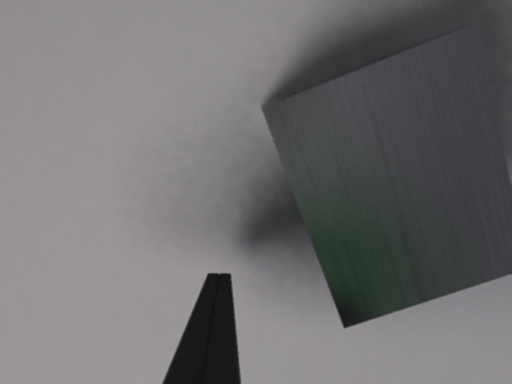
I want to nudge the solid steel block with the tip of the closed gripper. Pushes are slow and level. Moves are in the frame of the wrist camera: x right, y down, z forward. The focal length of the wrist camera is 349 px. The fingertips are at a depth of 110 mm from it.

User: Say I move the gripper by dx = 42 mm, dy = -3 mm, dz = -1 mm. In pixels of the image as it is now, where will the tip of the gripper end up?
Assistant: (355, 273)

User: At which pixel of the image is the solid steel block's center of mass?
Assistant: (380, 178)

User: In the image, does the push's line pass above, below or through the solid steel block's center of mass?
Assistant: Below it

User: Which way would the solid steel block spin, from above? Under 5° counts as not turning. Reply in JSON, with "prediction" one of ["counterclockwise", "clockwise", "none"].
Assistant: {"prediction": "counterclockwise"}
